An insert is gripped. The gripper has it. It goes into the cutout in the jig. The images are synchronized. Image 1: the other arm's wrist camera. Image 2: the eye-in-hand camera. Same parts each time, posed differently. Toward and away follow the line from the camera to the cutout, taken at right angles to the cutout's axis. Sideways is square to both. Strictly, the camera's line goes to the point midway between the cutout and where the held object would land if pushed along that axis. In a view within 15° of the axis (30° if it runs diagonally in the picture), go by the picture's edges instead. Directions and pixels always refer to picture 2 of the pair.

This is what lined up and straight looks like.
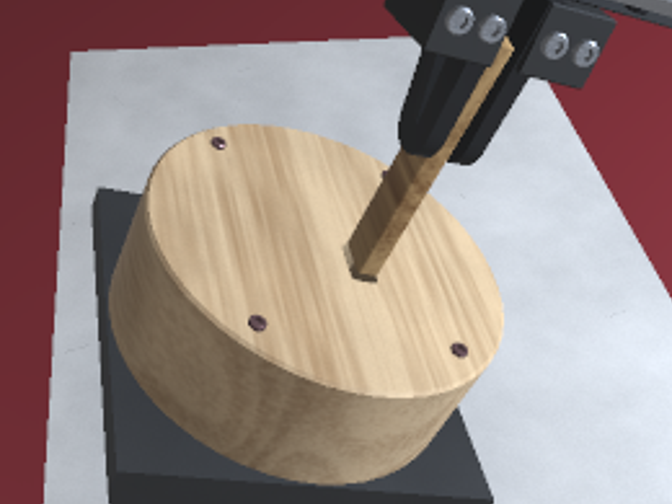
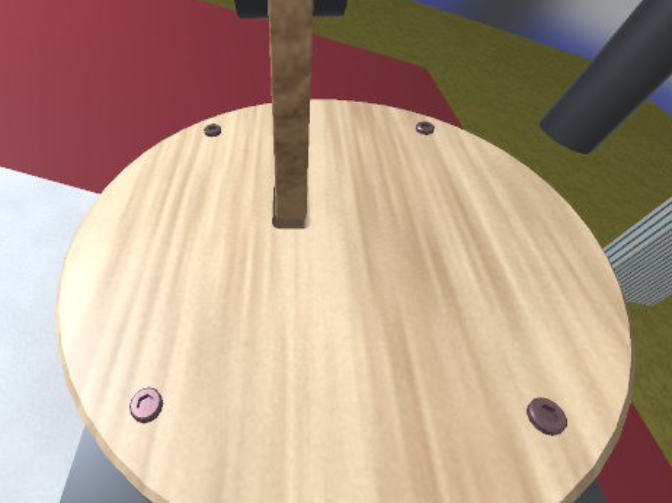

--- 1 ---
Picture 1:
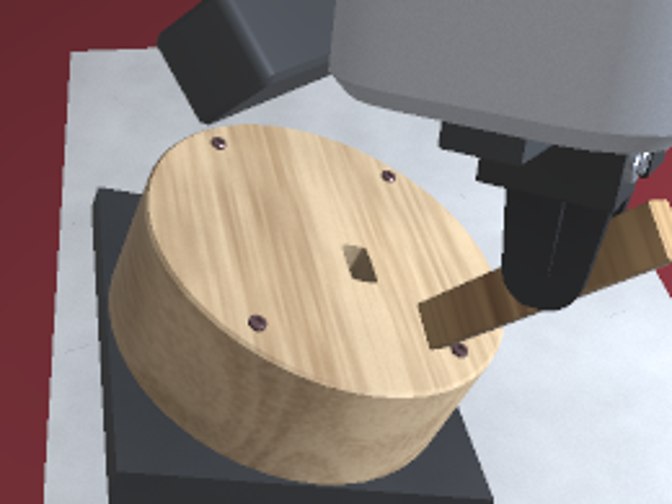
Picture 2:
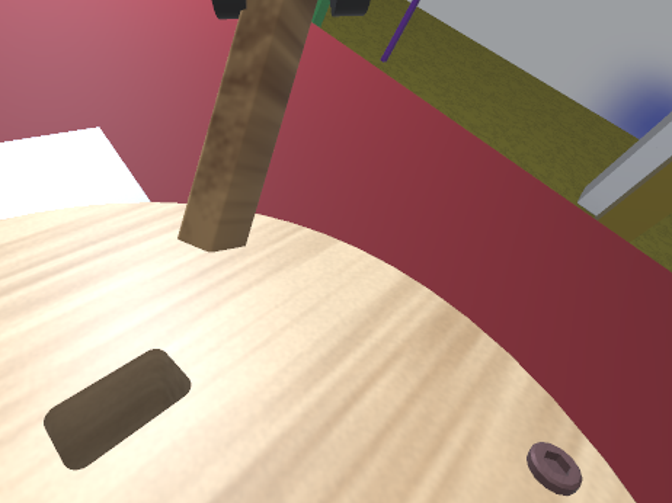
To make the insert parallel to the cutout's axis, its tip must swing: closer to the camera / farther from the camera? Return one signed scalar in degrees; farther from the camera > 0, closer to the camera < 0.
21

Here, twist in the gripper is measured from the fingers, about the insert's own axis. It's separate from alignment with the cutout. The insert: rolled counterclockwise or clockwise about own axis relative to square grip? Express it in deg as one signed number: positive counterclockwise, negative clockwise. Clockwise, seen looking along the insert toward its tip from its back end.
-20

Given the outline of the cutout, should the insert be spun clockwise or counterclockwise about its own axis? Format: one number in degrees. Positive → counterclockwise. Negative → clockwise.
-17

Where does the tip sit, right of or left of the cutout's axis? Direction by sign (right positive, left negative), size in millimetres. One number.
12.2

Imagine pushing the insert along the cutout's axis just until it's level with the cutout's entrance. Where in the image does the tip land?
(213, 257)

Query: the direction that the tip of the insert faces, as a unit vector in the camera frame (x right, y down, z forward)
[-0.28, 0.96, 0.08]

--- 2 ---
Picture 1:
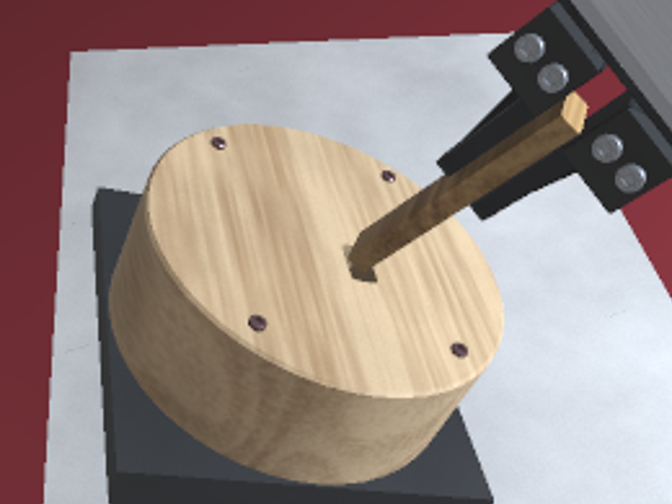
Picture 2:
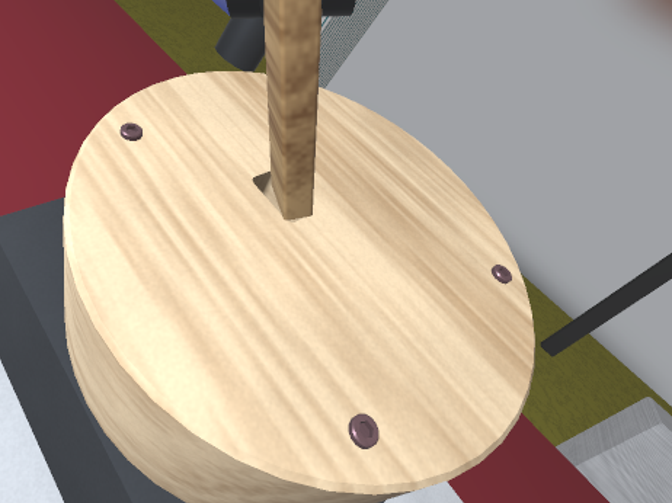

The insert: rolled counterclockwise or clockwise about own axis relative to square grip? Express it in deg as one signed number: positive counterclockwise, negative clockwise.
15

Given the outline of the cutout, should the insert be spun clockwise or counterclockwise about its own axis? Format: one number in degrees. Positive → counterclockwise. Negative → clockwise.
29

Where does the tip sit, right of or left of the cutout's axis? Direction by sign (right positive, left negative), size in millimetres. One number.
2.0

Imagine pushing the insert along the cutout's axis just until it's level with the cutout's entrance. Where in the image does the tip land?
(287, 204)

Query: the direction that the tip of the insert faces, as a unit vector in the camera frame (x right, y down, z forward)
[0.04, 0.74, 0.67]

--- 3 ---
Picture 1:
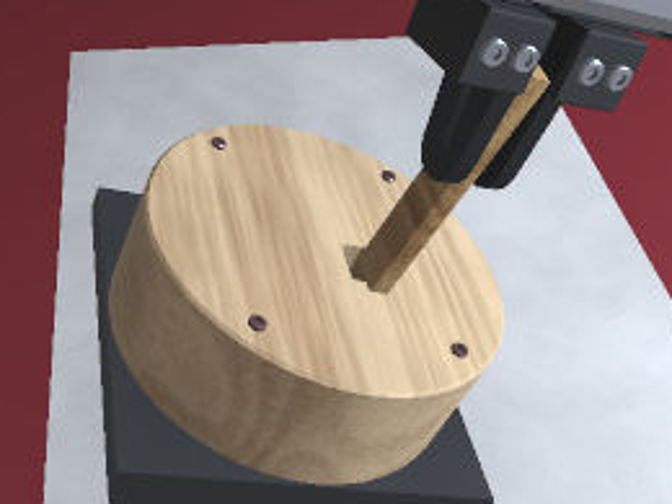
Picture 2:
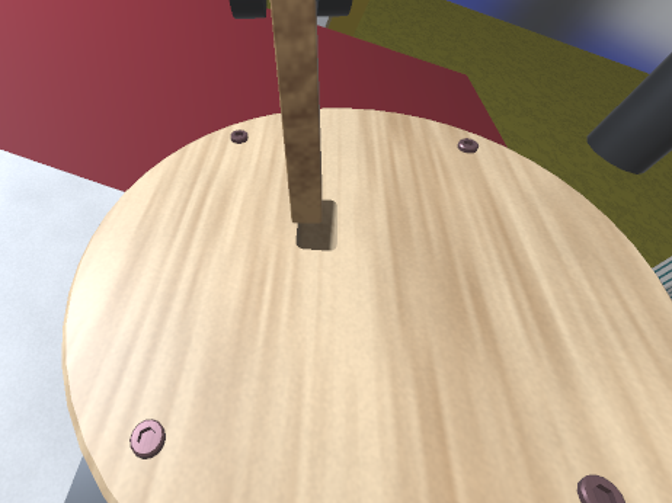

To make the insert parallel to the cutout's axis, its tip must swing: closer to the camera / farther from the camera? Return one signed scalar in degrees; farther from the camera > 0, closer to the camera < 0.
2

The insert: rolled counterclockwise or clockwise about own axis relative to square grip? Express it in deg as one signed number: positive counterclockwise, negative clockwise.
-3

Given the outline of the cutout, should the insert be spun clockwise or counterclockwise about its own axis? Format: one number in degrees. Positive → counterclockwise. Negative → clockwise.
-2

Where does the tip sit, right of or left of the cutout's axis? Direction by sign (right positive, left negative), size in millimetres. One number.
-2.3

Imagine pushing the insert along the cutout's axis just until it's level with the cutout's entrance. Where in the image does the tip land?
(307, 205)

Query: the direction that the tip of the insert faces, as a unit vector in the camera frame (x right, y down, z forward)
[0.11, 0.77, 0.63]

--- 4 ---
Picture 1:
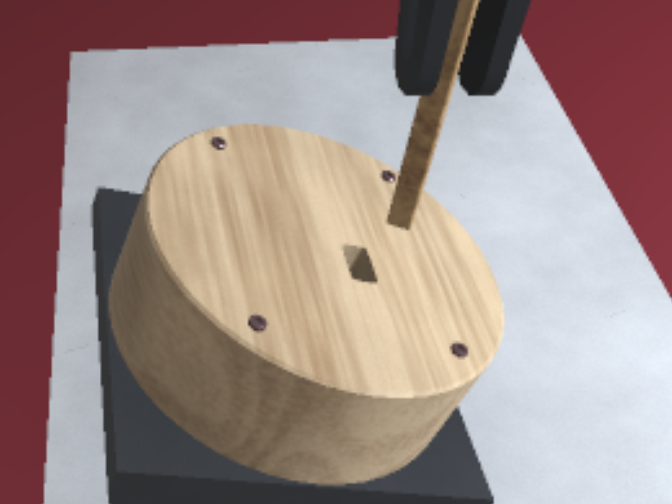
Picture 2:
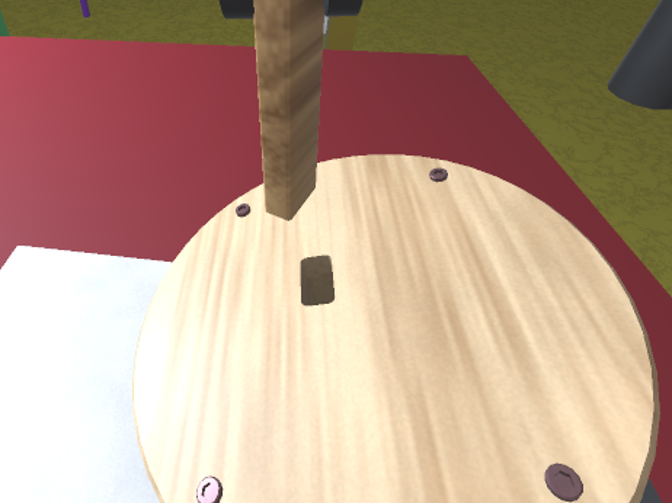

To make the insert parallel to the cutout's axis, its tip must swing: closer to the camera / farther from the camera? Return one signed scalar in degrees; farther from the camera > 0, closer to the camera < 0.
-3

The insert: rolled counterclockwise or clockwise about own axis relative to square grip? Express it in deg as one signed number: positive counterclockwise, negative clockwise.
-28

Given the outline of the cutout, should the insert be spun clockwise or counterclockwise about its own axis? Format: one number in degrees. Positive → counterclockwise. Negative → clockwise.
28

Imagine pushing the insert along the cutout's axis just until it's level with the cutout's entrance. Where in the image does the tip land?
(313, 264)

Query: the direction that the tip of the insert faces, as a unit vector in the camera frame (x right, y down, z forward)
[0.04, 0.74, 0.67]
